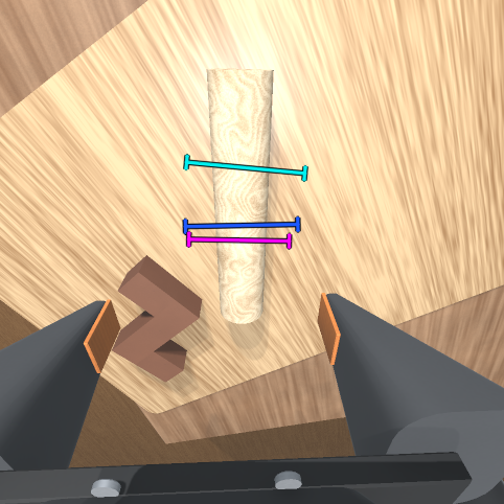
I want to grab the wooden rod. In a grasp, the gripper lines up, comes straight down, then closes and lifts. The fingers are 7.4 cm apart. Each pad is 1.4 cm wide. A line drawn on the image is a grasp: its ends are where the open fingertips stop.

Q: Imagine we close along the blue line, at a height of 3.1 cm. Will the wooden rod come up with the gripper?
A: No.
